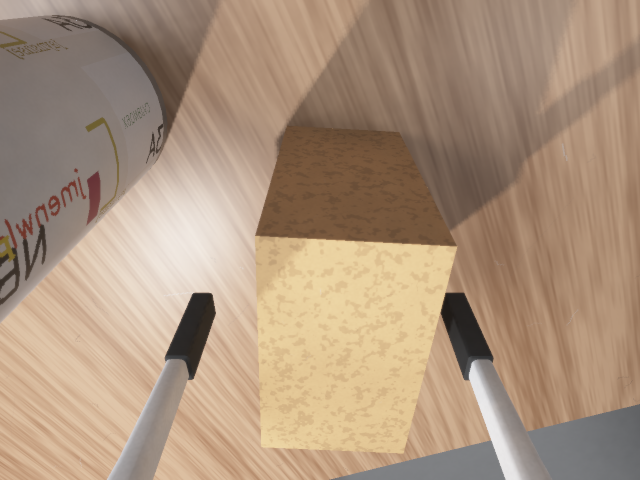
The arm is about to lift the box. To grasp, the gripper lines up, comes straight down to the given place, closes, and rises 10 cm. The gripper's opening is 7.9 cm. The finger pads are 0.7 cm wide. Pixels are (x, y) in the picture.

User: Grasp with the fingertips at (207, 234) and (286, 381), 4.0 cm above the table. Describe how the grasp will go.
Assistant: A finger catches its edge, and pushes it aside.
